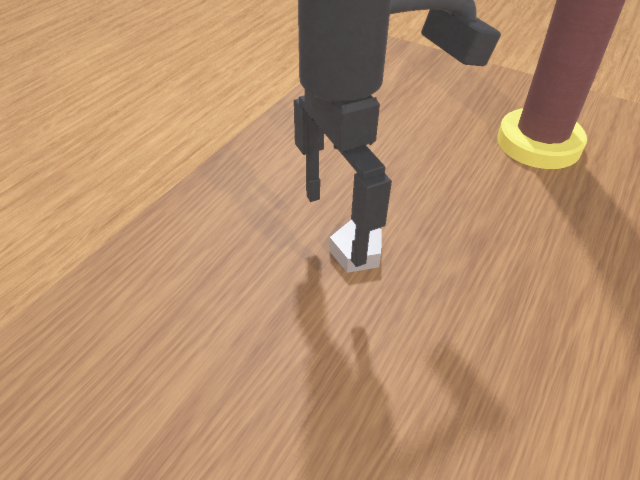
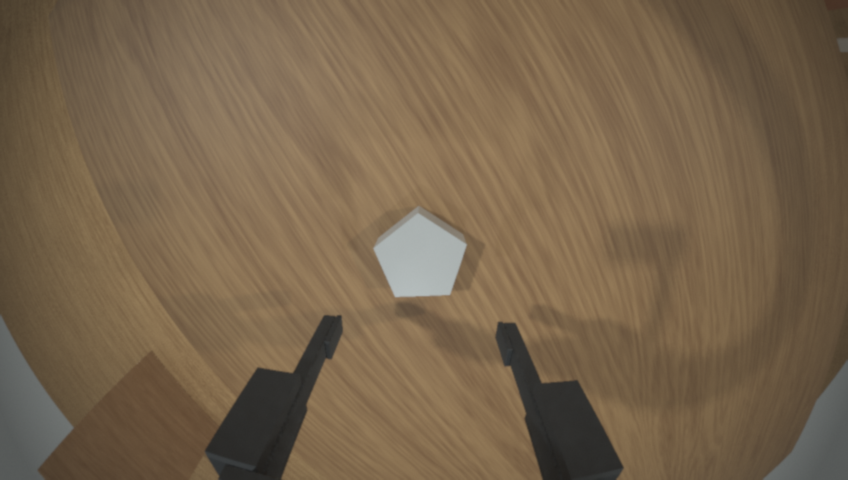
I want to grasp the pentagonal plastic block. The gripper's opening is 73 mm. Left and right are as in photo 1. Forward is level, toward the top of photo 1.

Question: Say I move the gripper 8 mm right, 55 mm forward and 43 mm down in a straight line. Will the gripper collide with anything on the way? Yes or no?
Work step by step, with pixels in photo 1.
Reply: Path of the gripper's tip: (334, 228) to (340, 219)
Height above the table: 42 mm to -1 mm
After 40 mm, a finger hits the pentagonal plastic block at (362, 248).
Answer: Yes
